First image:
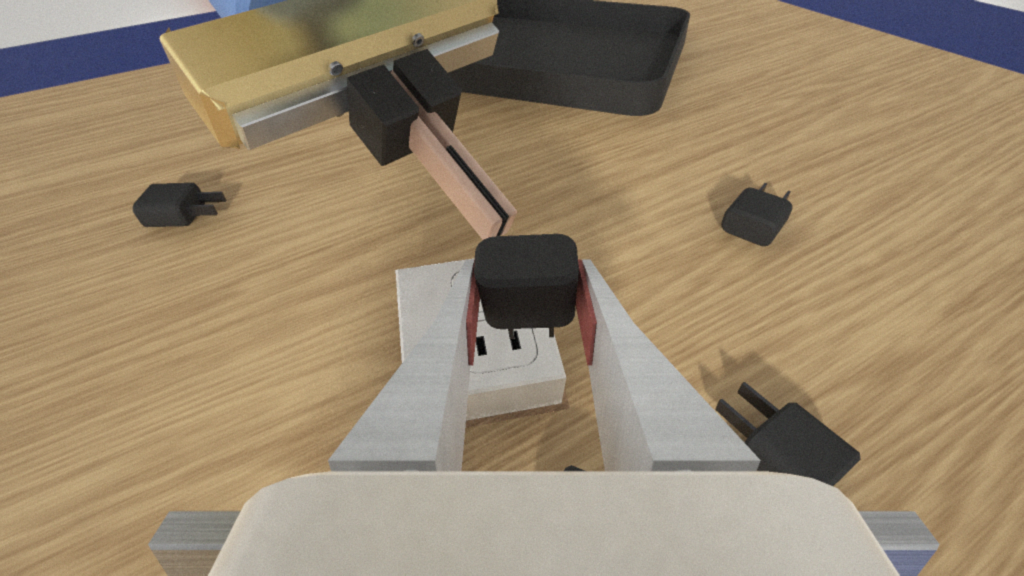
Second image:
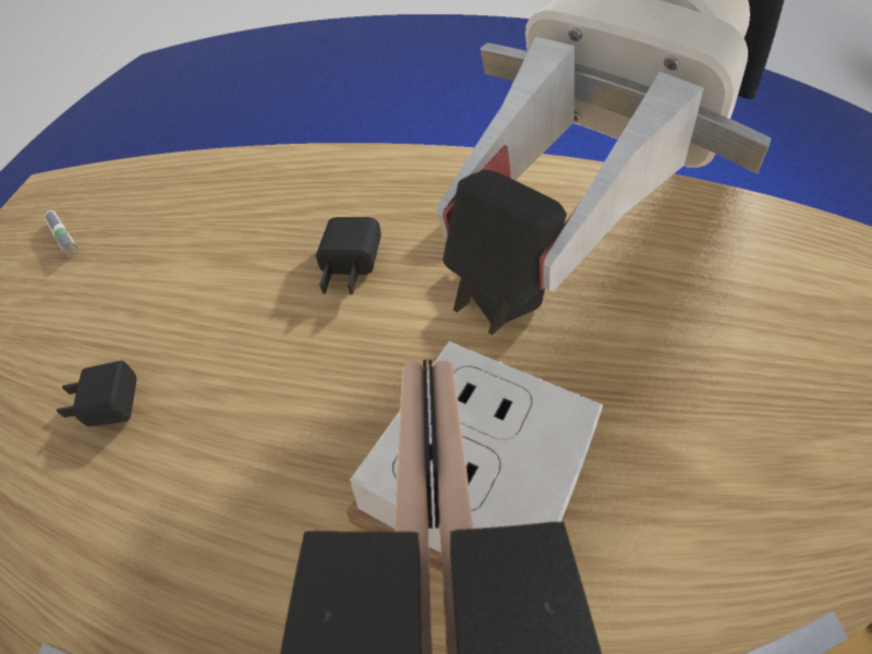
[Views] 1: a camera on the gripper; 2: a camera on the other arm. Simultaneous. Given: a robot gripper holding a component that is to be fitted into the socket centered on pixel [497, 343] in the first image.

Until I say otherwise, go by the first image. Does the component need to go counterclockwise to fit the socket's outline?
Yes
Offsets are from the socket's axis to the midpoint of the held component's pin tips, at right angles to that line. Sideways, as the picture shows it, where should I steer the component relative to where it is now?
Further left
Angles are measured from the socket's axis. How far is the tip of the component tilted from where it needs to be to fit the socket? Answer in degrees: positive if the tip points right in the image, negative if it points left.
+4°
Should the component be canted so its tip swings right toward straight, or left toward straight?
Left
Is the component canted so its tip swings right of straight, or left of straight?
Right
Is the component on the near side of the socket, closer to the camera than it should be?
Yes
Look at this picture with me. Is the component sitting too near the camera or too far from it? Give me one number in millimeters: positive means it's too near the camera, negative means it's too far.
+8.2 mm
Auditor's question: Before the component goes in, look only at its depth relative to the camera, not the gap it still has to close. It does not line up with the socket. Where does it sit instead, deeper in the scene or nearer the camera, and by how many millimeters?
Nearer the camera, 8.2 mm
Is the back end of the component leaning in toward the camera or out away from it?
toward
